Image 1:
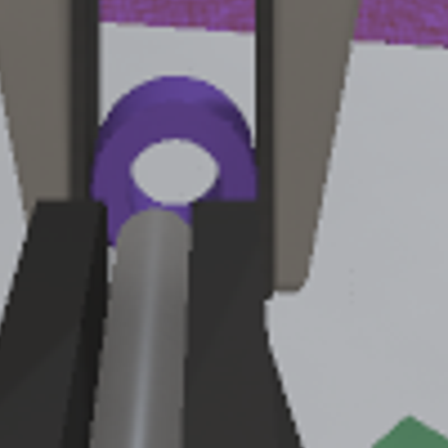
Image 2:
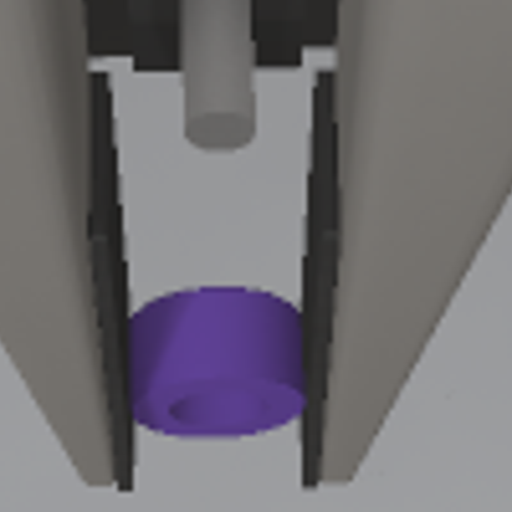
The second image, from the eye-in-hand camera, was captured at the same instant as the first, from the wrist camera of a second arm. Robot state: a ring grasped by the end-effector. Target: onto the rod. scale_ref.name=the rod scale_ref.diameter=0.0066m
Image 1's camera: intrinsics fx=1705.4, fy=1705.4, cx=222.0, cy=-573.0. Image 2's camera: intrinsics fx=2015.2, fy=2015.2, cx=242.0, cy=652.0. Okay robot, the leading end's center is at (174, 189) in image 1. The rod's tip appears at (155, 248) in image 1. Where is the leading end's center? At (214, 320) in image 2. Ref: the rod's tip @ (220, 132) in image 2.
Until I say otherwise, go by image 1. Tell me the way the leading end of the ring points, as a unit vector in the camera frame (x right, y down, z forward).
[0.02, -0.09, -1.00]
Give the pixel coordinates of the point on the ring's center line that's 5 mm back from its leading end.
(174, 170)
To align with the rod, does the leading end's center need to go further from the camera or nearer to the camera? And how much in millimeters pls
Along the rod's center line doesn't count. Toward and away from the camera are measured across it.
3 mm nearer
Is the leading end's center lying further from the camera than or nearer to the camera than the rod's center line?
Further
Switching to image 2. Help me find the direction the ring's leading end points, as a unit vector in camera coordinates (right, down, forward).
[-0.05, -0.97, 0.23]
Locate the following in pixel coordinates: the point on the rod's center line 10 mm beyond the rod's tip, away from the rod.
(223, 228)
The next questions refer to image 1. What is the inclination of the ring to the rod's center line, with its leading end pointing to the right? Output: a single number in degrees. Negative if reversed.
1
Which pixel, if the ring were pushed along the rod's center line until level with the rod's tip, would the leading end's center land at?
(168, 285)
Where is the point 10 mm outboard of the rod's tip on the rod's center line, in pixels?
(160, 193)
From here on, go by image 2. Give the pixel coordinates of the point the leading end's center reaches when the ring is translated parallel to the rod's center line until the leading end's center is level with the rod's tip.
(209, 150)
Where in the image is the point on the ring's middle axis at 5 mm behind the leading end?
(216, 372)
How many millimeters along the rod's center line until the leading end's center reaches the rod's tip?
18 mm
